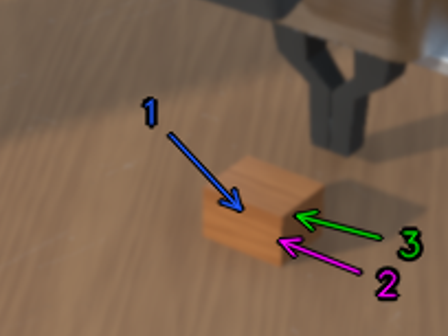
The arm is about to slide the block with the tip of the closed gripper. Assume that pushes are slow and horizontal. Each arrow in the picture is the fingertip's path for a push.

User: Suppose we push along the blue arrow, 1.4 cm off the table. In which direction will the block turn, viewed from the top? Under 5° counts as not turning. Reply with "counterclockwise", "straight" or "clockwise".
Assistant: counterclockwise
